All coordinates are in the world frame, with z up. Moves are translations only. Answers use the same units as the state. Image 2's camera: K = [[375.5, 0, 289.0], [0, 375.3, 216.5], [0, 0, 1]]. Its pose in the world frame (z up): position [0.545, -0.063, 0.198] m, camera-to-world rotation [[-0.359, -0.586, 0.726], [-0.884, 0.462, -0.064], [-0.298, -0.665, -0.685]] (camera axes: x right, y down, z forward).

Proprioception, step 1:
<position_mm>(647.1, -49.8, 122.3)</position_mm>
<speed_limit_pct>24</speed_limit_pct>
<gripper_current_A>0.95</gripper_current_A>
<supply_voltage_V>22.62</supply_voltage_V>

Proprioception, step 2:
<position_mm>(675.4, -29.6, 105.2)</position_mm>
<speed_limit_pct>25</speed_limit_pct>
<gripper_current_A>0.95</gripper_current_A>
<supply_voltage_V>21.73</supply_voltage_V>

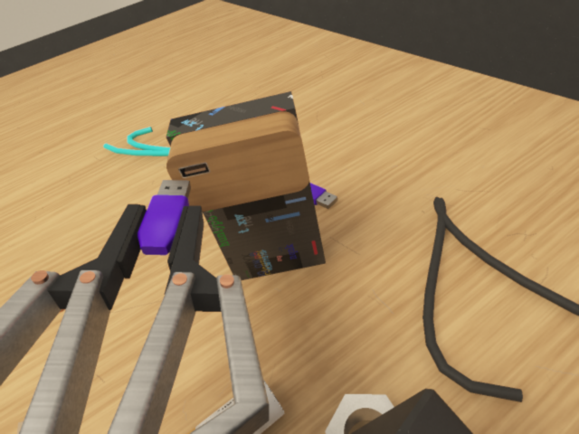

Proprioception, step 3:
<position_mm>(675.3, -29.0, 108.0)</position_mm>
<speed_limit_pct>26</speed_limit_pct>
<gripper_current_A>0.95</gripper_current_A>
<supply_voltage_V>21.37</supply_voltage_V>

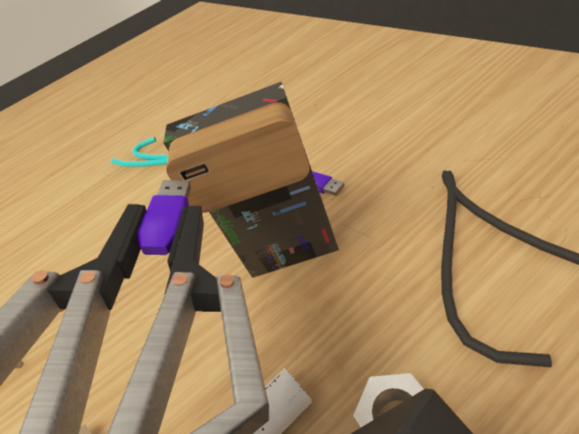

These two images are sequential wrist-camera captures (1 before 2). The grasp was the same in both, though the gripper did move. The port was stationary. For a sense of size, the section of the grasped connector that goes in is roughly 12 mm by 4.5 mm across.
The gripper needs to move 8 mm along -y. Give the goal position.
(675.3, -37.0, 108.0)
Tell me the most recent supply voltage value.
21.37 V
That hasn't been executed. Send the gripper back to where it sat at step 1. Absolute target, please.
(647.1, -49.8, 122.3)
